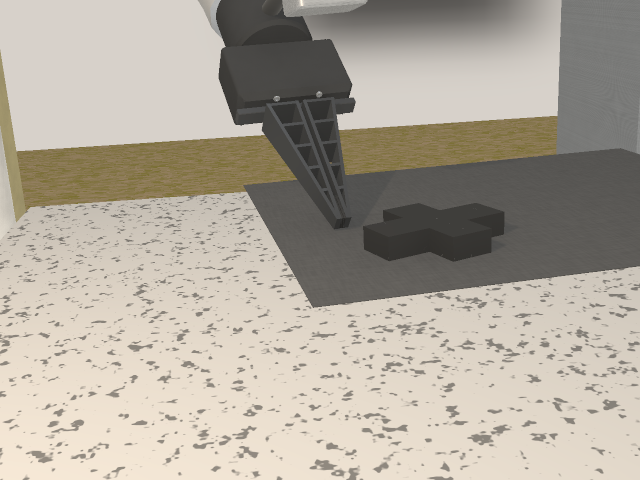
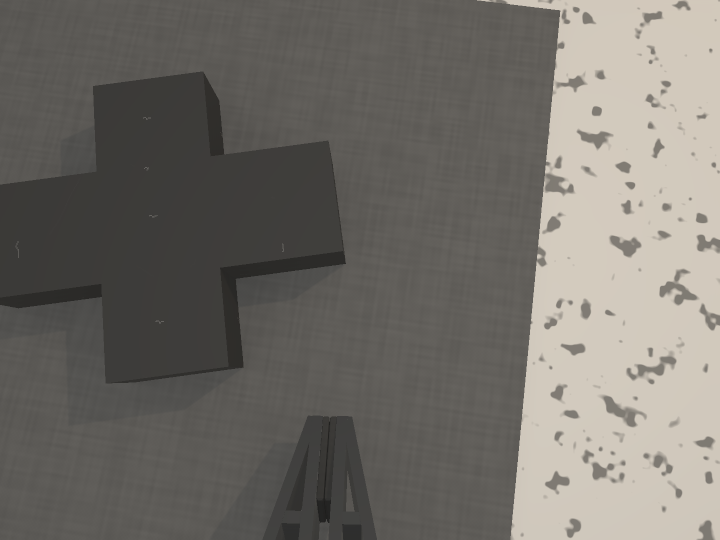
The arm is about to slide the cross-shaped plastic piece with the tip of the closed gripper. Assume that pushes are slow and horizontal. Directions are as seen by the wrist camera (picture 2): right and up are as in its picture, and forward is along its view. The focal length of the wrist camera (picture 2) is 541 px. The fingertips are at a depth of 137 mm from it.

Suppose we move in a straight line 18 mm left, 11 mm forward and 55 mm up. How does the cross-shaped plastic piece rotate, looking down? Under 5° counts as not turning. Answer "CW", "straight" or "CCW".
CCW

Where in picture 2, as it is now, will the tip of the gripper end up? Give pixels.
(266, 214)

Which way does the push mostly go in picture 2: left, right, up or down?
up

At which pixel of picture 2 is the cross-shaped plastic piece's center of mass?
(168, 227)
